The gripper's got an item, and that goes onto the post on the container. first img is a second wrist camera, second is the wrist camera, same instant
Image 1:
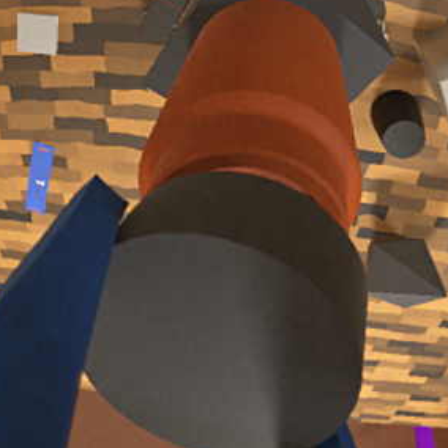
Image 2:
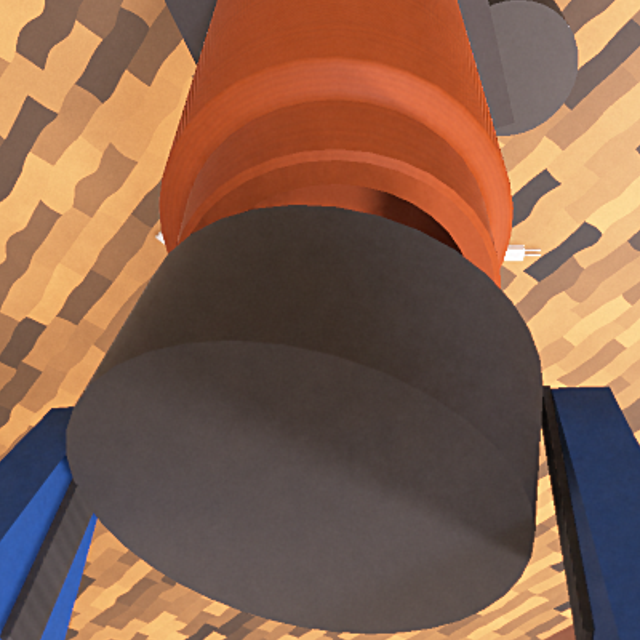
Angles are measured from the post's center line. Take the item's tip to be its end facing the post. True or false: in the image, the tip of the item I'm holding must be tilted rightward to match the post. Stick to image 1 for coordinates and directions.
False
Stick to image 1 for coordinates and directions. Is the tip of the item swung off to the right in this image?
Yes.
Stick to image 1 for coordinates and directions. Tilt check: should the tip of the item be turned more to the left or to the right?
left
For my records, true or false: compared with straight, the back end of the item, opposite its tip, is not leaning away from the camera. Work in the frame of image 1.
True
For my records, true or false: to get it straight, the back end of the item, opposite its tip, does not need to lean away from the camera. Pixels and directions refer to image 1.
False
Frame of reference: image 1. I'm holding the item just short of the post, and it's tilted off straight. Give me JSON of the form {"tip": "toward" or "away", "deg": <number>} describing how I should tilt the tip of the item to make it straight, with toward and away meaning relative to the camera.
{"tip": "toward", "deg": 8}
